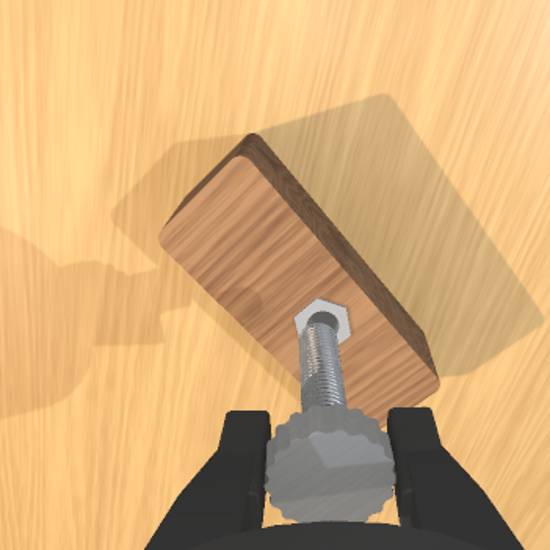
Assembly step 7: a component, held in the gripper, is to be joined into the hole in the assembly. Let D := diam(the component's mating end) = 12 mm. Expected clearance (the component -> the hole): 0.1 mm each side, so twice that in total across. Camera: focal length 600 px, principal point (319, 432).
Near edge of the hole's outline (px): (322, 311)
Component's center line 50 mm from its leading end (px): (326, 438)
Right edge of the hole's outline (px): (339, 326)
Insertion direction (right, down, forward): [0.00, -0.58, 0.82]
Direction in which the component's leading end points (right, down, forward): [-0.04, -0.59, 0.80]
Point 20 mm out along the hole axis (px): (322, 351)
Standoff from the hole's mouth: 40 mm
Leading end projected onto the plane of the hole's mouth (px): (318, 289)
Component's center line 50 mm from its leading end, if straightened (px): (317, 434)
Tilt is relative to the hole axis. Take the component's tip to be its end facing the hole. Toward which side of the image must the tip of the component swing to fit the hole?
Right
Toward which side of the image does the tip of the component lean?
Left
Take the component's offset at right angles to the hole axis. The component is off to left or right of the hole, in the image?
Left
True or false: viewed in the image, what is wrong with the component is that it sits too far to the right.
False
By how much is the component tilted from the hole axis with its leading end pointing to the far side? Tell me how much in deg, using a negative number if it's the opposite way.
-1
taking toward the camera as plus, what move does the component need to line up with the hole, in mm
-14 mm
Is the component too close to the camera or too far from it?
Too close
